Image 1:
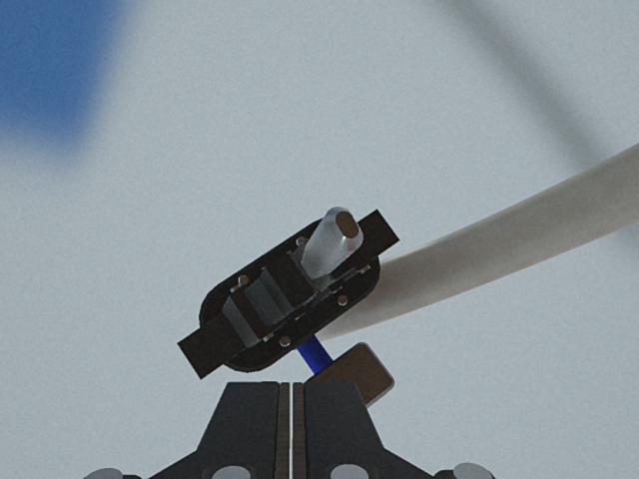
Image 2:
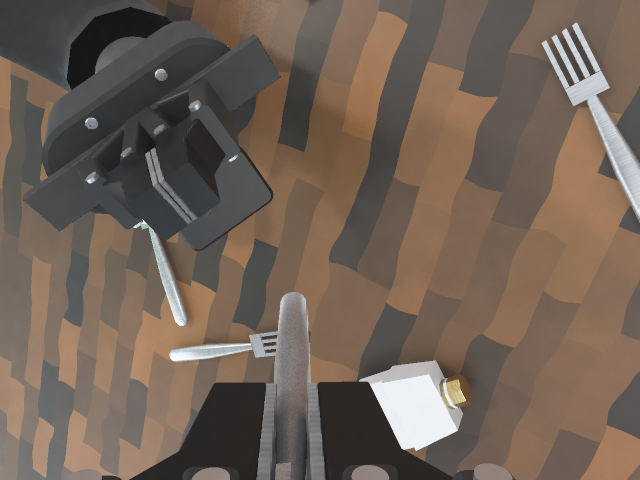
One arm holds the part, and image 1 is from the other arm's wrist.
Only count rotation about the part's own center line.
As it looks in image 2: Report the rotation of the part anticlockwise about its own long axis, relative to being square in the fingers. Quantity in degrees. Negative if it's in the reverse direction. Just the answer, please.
5.5
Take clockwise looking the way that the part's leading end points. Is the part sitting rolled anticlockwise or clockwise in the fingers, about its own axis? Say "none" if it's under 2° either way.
Anticlockwise
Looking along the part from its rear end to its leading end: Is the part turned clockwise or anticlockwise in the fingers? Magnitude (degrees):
5.5° anticlockwise
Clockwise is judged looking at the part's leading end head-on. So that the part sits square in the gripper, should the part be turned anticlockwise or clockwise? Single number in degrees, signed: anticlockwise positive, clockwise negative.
5.5
